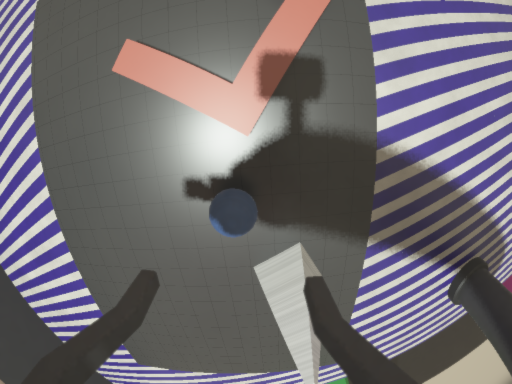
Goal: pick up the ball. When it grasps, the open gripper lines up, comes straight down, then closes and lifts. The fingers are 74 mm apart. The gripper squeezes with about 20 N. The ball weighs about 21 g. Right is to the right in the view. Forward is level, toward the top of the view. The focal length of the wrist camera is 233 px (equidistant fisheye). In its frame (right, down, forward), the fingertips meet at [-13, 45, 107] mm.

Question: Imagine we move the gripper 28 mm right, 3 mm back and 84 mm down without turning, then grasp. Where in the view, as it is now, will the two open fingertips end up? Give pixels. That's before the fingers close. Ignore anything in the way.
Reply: [227, 216] and [317, 217]

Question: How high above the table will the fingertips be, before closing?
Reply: 25 mm

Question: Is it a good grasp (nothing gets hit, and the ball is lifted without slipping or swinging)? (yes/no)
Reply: no
